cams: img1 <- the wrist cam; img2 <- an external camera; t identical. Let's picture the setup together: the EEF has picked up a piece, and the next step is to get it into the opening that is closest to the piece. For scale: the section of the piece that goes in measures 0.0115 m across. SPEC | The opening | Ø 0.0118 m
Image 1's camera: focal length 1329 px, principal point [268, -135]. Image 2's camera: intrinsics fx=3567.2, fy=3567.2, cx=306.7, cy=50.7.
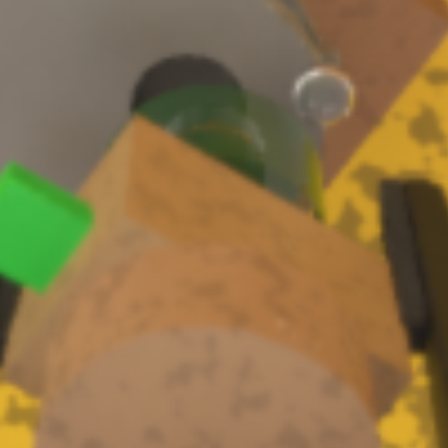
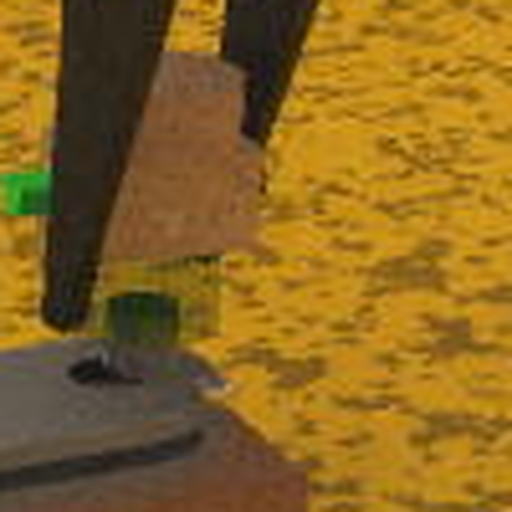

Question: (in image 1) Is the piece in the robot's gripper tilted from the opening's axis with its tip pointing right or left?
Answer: Left
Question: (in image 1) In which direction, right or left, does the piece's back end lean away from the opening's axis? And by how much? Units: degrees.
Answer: 3 degrees right
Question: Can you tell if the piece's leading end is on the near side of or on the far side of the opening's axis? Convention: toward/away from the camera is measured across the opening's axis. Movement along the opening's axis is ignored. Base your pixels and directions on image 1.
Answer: Far side
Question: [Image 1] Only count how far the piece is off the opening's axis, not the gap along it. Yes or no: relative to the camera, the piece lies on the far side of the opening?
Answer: Yes
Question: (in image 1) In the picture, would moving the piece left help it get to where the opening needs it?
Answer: Yes
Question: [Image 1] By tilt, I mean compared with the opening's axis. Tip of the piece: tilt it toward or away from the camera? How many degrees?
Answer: Away, 2°
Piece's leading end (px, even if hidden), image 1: [211, 147]
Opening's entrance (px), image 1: [188, 108]
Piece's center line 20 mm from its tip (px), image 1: [210, 254]
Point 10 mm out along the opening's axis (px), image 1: [182, 151]
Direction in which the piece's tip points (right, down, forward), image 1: [-0.04, -0.32, 0.95]
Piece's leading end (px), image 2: [139, 366]
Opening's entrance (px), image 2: [107, 371]
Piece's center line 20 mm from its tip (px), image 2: [146, 246]
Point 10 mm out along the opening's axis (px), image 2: [106, 312]
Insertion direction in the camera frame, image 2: [0.00, 0.96, 0.29]
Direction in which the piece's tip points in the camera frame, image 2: [-0.06, 0.96, 0.28]
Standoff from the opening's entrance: 1.0 mm
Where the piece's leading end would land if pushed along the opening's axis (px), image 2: [139, 372]
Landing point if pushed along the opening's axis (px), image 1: [211, 143]
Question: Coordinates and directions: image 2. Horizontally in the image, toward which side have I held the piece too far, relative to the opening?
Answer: The right.
